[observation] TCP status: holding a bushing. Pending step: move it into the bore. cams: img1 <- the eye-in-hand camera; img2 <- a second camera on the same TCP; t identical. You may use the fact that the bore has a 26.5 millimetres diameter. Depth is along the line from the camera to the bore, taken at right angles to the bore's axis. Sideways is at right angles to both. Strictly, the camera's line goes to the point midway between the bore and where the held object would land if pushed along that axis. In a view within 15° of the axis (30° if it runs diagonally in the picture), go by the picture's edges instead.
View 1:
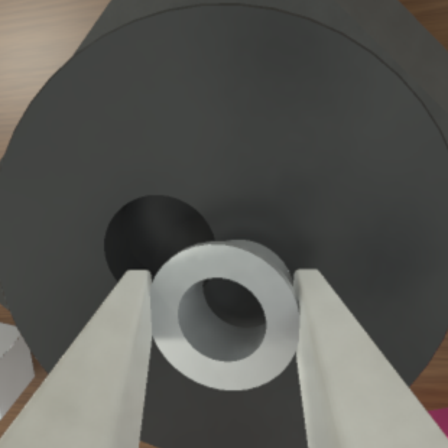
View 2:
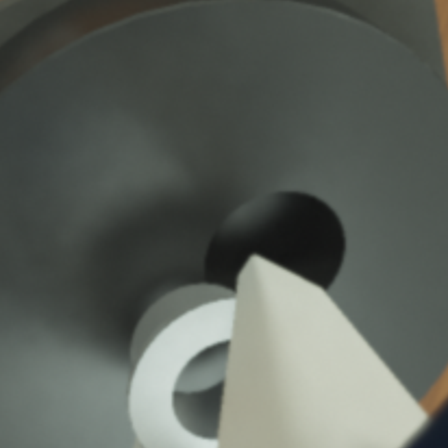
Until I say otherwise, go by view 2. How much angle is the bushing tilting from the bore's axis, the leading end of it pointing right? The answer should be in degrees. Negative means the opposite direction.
-8

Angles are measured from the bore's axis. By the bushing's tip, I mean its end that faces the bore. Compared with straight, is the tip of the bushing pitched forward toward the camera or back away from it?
The tip is pitched back away from the camera.

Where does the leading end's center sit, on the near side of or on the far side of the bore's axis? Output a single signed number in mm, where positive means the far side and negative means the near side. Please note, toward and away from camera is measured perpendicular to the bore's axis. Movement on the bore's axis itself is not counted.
6.2

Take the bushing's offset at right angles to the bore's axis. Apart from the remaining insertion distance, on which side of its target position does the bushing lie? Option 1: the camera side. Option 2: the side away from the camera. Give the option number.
2
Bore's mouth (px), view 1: (160, 251)
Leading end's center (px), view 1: (242, 290)
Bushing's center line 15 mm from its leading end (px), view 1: (224, 316)
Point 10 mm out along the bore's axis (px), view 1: (151, 265)
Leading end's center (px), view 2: (195, 346)
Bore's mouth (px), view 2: (276, 259)
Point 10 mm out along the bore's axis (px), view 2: (294, 289)
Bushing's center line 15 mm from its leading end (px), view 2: (223, 385)
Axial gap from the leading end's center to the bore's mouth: 4.0 mm
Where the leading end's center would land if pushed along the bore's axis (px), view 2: (190, 333)
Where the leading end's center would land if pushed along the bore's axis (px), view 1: (243, 284)
